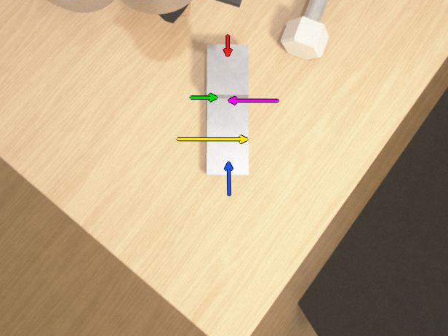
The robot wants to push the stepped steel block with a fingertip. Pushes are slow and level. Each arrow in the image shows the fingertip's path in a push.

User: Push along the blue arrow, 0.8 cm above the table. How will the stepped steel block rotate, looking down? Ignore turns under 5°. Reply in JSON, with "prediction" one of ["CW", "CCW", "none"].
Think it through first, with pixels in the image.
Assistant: The push goes from [229, 194] to [228, 163].
In the image, it goes mostly up.
The center of mass is at [227, 99].
The push's line passes through the center of mass.
Pushing up, through the center of mass, slides it with almost no turn.
Answer: {"prediction": "none"}
